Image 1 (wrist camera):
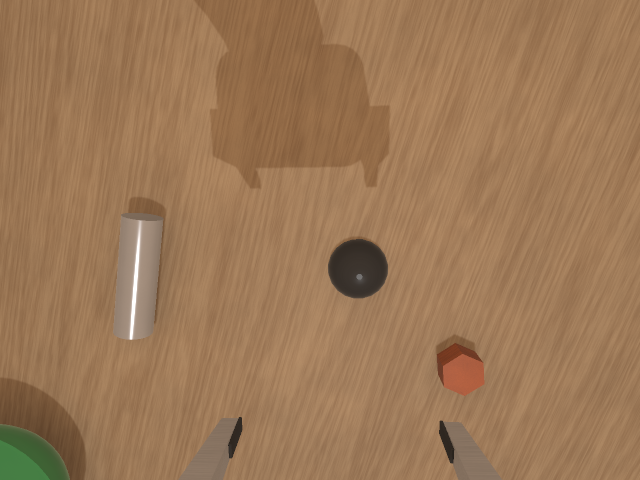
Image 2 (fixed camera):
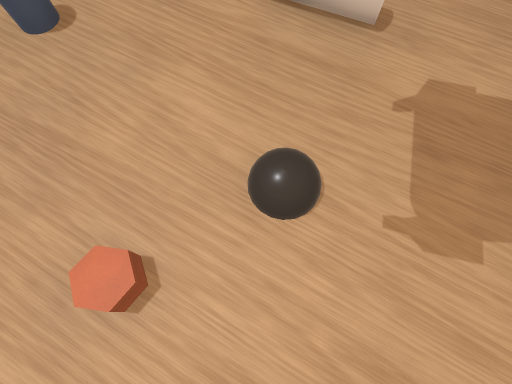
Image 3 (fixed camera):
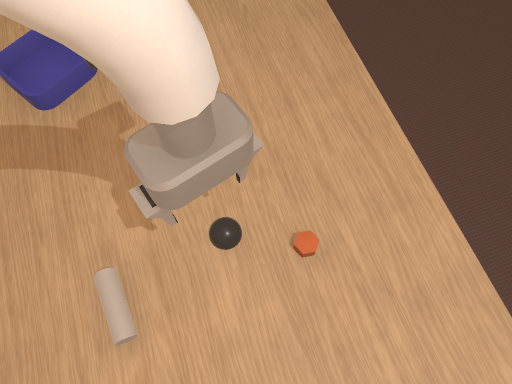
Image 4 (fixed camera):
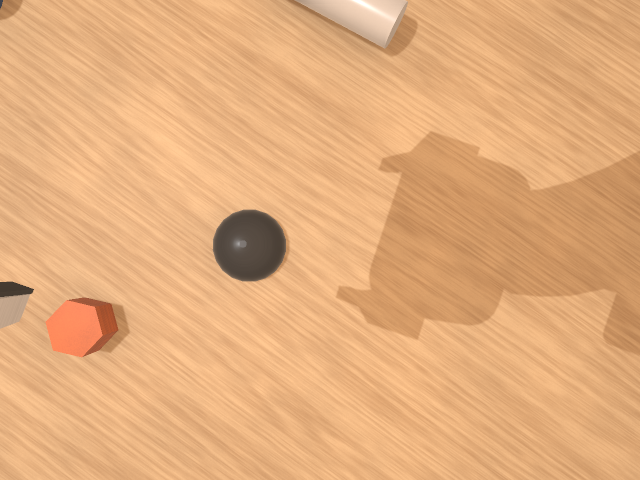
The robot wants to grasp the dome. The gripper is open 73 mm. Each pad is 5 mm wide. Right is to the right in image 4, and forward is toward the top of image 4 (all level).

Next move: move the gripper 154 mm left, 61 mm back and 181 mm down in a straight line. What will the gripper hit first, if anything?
The table
